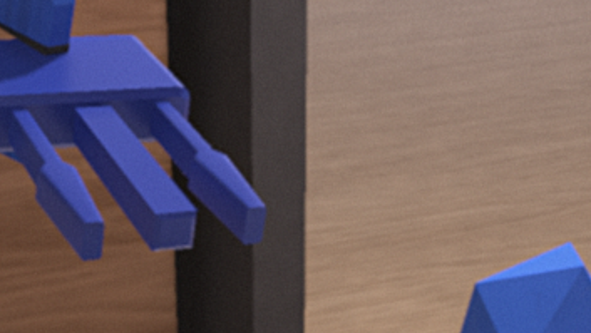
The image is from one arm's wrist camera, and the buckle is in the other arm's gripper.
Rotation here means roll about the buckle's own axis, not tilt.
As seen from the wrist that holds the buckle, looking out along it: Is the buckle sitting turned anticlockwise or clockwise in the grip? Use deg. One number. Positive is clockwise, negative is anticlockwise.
+4

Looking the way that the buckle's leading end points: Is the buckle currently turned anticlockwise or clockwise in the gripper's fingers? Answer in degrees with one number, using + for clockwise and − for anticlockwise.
+4

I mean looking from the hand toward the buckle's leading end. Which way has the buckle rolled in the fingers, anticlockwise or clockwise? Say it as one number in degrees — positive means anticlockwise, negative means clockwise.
-4
